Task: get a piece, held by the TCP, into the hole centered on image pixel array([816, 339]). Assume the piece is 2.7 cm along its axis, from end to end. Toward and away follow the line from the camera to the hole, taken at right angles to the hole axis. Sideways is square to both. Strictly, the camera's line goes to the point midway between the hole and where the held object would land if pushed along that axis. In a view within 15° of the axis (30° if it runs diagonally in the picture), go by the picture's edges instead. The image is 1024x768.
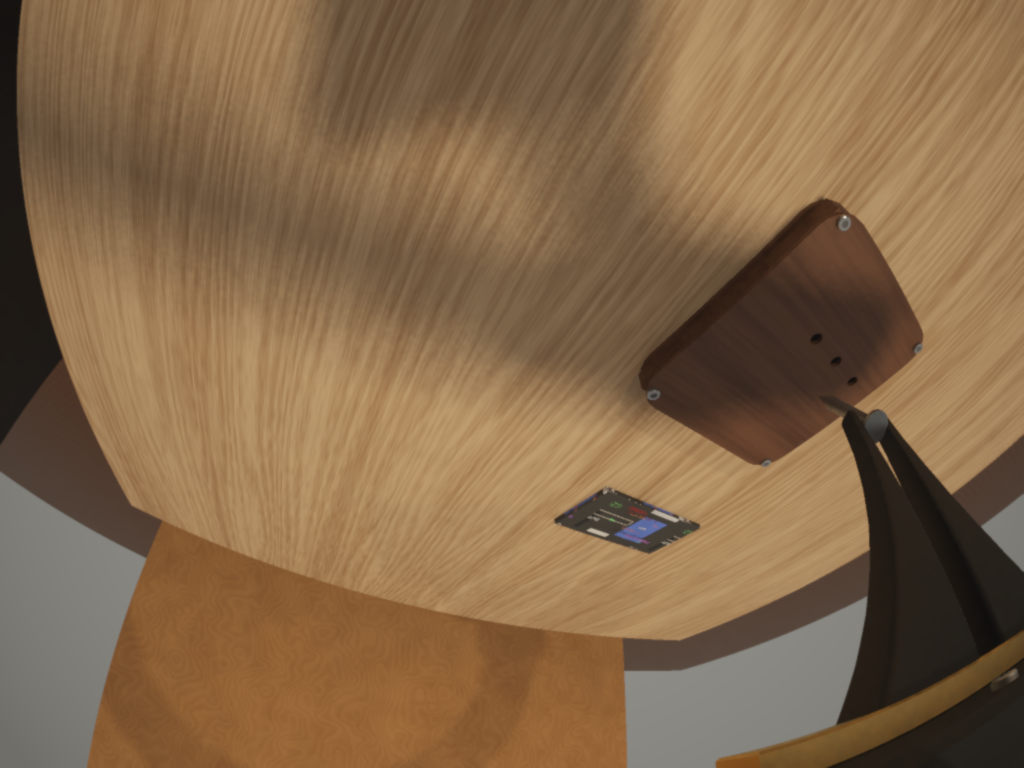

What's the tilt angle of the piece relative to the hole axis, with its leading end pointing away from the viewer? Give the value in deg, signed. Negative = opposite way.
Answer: +19.6

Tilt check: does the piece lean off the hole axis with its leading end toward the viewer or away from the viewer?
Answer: Away

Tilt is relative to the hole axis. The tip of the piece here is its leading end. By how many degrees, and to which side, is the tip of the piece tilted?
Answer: 22.1° to the left

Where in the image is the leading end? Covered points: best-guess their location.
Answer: [819, 396]

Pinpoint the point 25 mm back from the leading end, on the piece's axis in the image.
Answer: [870, 424]

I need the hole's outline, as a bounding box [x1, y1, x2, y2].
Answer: [810, 333, 822, 344]

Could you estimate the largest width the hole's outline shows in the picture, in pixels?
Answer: 14 px

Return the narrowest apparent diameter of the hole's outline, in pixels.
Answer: 9 px

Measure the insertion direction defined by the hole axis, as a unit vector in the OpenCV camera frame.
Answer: [0.04, -0.70, 0.71]

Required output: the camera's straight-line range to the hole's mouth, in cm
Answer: 17.0 cm

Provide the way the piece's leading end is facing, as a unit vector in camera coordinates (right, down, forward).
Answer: [0.03, -0.27, 0.96]

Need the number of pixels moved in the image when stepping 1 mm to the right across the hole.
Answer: 2.7

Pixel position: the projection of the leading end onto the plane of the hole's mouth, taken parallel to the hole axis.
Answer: [787, 338]
